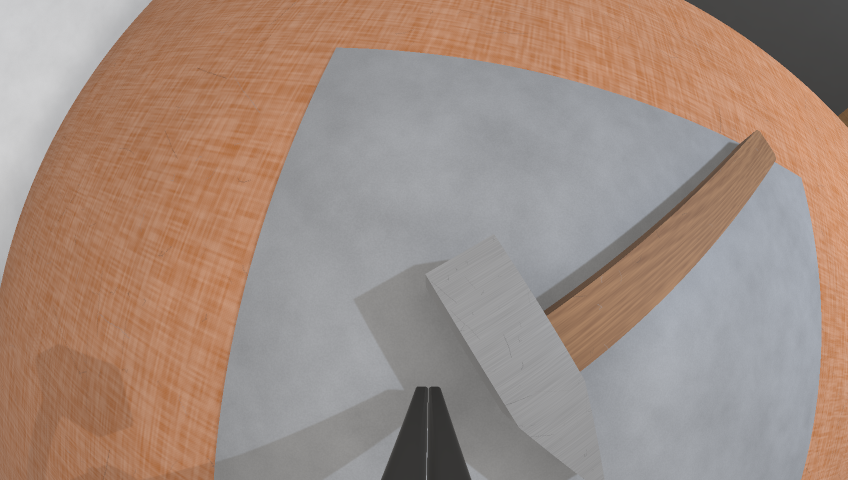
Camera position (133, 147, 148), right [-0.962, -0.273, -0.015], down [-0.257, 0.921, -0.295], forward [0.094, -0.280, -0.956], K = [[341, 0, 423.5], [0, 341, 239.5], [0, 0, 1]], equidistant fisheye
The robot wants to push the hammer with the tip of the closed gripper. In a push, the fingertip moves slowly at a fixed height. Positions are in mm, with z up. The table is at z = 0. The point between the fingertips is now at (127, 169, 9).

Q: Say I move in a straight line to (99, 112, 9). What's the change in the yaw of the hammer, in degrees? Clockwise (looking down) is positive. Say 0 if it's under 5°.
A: 30
